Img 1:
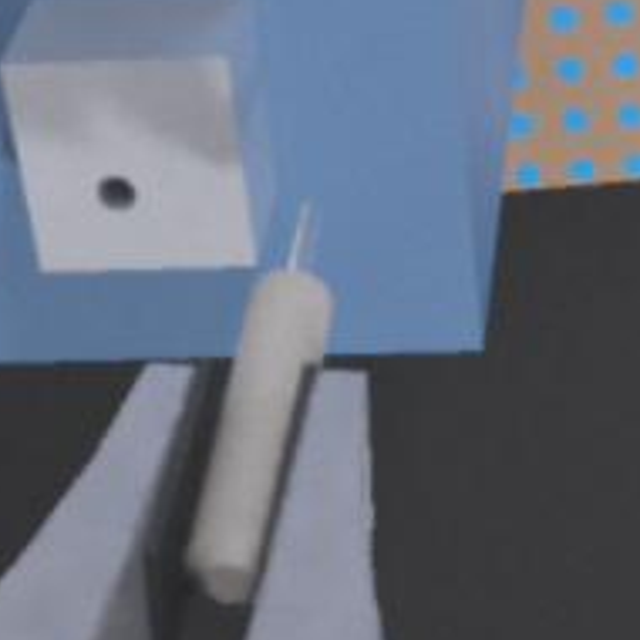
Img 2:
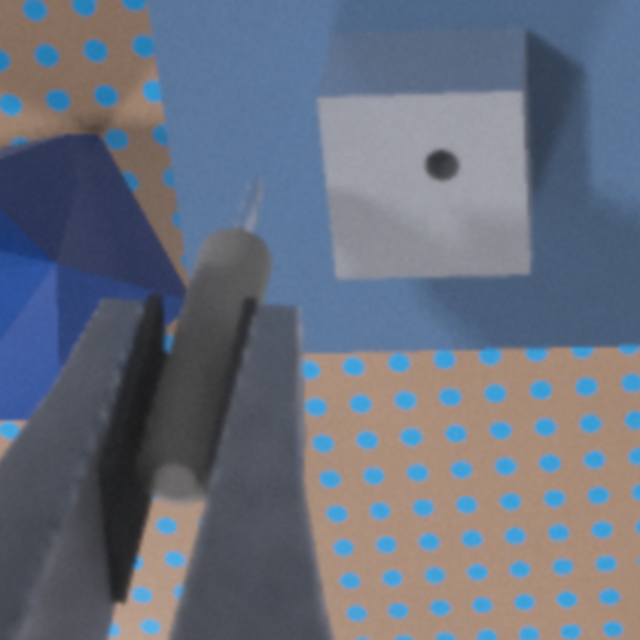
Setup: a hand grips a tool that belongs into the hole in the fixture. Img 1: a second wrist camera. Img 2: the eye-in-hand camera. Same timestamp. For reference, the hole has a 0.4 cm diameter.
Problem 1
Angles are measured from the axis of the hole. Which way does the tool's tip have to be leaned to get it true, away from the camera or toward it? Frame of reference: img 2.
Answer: Toward
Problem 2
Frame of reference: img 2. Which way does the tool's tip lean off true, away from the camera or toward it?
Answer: Away
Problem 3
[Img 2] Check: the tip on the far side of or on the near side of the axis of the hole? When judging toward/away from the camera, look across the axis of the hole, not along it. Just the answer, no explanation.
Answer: Far side
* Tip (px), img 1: [315, 194]
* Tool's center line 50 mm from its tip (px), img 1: [247, 501]
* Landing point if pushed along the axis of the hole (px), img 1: [317, 188]
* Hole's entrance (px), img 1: [116, 193]
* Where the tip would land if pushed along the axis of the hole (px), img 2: [260, 169]
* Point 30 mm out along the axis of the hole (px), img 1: [55, 350]
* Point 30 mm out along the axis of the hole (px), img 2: [426, 309]
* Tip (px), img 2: [258, 175]
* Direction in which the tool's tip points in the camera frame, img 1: [0.04, -0.62, 0.78]
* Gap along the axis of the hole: 1 mm
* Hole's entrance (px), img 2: [442, 165]
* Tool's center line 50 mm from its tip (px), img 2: [192, 416]
